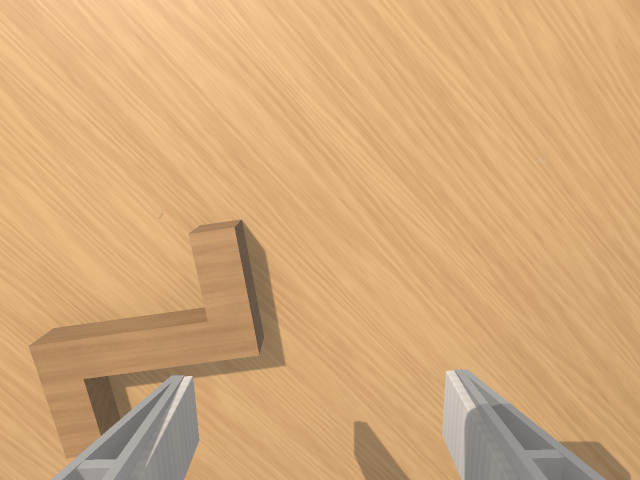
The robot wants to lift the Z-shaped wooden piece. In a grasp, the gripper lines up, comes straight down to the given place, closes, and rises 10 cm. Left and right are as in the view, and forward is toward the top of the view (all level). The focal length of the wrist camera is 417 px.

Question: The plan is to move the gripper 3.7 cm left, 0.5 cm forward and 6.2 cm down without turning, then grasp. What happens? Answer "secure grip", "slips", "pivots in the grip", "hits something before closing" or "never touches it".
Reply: never touches it
